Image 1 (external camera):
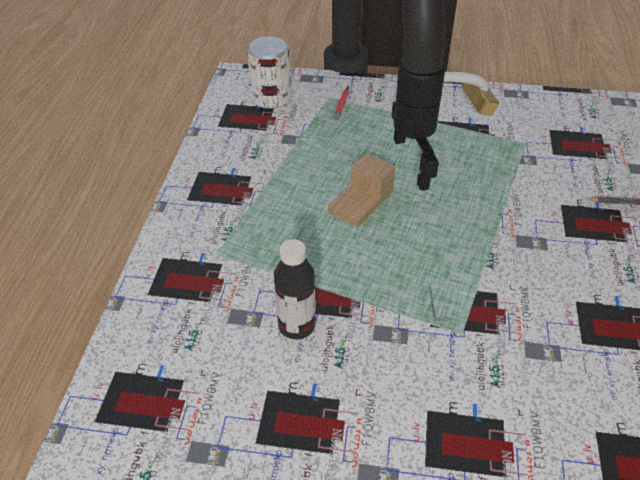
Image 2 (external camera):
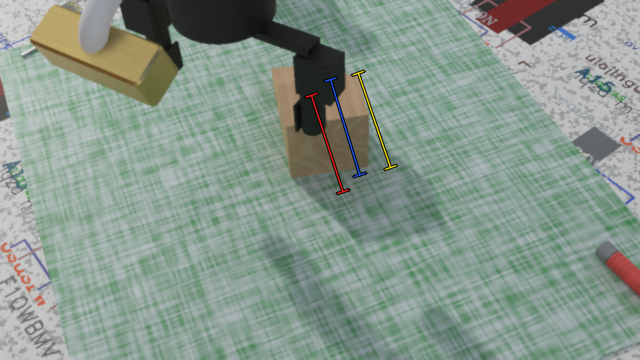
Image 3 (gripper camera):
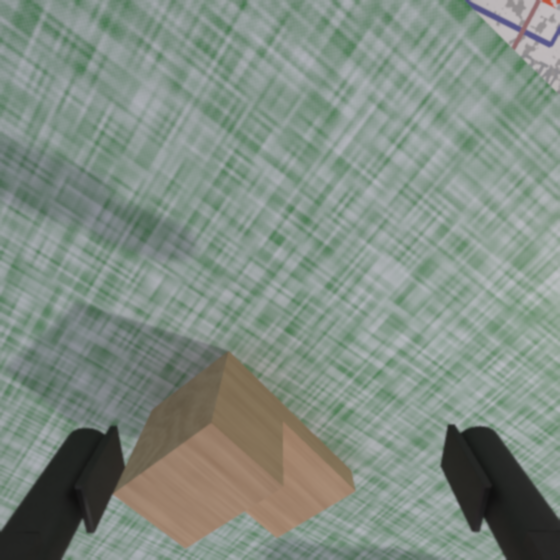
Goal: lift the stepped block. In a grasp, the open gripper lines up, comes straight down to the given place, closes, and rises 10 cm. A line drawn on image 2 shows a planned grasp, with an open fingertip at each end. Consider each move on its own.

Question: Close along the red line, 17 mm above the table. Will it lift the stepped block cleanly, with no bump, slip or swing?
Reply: Yes.

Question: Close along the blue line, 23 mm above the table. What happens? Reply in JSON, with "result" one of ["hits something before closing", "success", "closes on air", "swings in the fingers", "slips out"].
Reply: {"result": "success"}
